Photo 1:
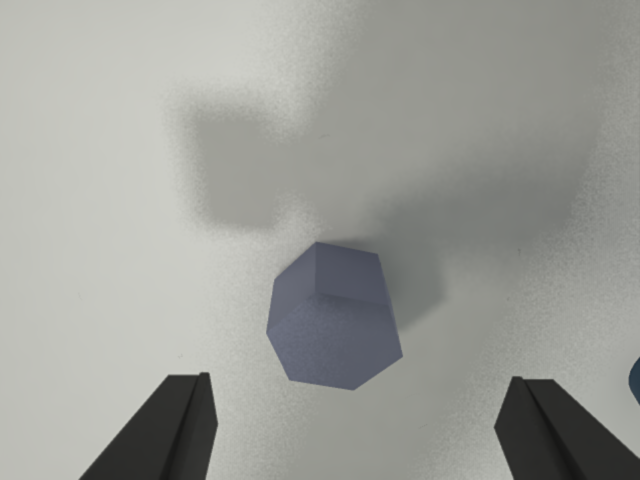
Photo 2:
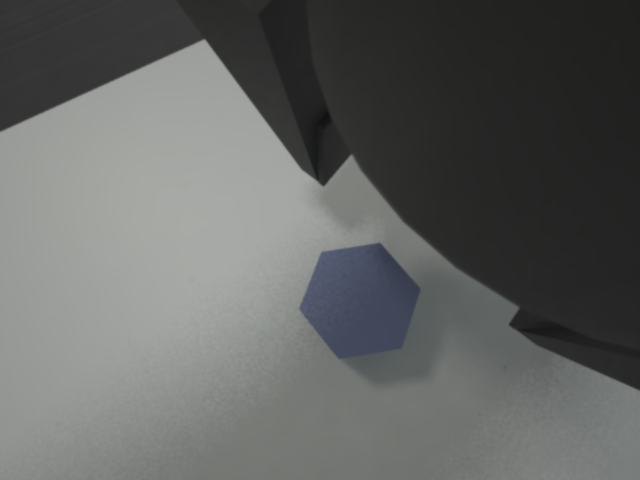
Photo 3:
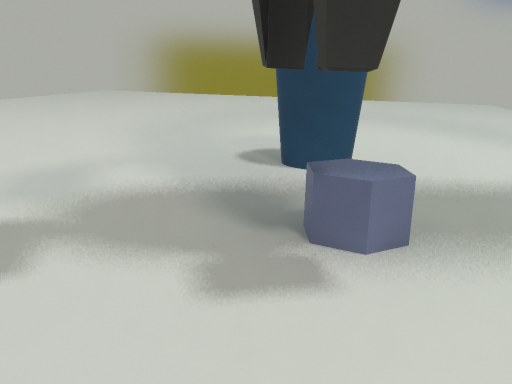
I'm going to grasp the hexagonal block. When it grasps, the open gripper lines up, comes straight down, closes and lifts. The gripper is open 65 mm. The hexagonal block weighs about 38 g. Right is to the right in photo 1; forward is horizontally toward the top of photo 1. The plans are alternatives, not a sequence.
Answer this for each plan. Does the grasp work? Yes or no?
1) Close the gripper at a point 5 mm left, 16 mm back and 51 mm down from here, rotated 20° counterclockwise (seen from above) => Yes
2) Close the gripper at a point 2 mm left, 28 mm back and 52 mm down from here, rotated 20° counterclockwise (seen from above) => Yes
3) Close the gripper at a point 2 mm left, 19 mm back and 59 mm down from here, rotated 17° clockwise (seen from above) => Yes
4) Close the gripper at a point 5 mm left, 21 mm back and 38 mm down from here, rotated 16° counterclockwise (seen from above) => No
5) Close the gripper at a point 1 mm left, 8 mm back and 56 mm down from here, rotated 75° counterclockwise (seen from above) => No
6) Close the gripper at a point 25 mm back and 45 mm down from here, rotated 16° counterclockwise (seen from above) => Yes
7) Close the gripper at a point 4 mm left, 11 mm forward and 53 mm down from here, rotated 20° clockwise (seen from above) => No
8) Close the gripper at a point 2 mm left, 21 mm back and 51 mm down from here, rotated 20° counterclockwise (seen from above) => Yes
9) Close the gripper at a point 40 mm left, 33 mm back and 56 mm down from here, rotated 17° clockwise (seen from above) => No
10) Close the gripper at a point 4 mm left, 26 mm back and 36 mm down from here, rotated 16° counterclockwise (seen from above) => No
